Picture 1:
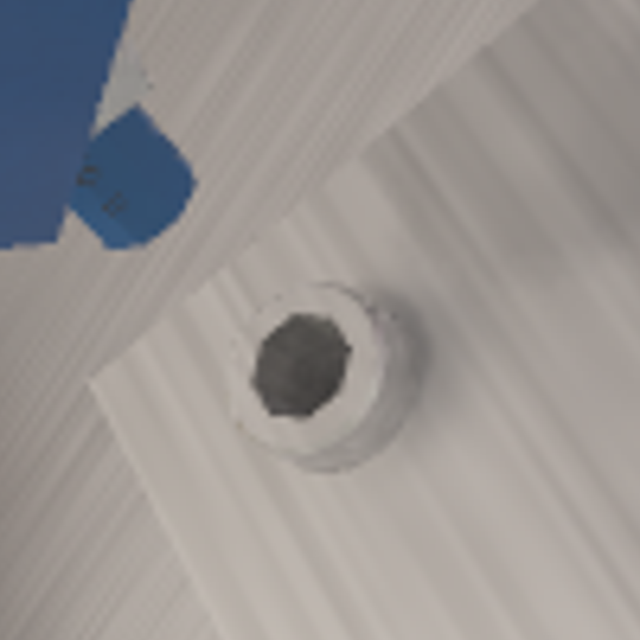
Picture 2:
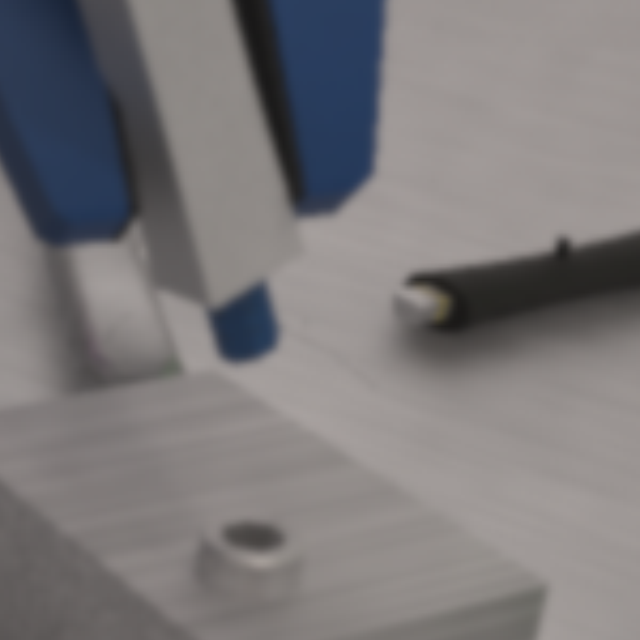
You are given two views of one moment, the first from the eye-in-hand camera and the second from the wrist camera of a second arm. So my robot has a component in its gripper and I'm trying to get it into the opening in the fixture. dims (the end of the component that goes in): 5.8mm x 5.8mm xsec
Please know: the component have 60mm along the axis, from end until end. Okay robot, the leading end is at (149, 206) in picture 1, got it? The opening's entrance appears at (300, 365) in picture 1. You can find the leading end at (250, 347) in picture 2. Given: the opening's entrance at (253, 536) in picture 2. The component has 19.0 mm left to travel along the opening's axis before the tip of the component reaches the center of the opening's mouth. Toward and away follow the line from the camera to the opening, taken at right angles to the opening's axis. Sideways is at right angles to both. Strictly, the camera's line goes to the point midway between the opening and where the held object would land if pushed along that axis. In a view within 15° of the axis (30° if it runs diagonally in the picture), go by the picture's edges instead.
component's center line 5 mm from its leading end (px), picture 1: (93, 144)
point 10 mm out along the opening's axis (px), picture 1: (209, 312)
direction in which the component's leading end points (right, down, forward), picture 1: [0.63, 0.58, 0.52]
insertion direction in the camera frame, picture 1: [0.62, 0.27, 0.73]
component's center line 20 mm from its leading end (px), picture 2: (196, 155)
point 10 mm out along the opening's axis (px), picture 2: (266, 443)
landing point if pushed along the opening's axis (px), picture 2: (226, 526)
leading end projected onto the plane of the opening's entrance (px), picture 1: (329, 319)

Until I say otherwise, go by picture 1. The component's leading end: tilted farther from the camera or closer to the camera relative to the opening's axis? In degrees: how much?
17 deg closer

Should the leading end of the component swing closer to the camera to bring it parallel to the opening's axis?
no

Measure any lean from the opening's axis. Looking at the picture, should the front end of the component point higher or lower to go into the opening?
higher

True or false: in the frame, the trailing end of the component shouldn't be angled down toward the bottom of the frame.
False

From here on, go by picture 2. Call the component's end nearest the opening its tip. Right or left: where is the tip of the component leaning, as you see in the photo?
right
